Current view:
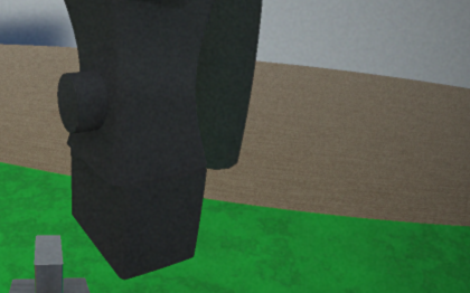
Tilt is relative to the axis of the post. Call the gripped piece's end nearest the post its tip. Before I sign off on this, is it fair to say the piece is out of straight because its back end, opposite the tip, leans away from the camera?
No
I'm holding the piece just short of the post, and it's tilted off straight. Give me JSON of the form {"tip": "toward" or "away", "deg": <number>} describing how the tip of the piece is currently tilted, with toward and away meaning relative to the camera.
{"tip": "away", "deg": 12}
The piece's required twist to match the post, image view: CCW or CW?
CW
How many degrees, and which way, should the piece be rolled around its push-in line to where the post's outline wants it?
17° clockwise.
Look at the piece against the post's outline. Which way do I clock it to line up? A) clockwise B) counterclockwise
A
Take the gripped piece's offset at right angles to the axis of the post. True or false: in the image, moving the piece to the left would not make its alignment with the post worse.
True
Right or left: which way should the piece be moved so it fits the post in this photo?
left
